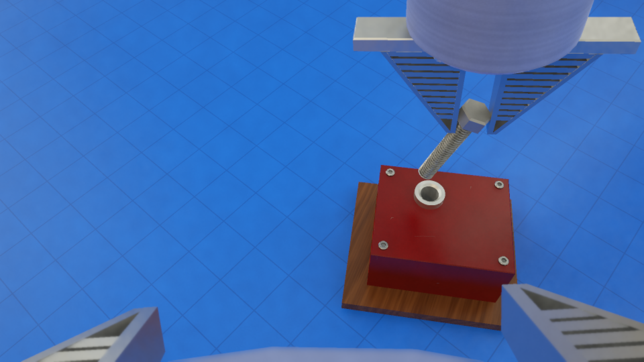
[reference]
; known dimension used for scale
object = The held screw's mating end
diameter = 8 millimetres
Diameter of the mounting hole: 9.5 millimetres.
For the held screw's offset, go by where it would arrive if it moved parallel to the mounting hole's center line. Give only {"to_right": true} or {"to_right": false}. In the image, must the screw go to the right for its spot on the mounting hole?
{"to_right": true}
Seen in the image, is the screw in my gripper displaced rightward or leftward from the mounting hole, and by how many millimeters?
Leftward, 4.7 mm
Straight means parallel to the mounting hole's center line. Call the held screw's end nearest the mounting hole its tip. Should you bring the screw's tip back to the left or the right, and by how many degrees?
The right, 17°
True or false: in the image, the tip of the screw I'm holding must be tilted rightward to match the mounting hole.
True
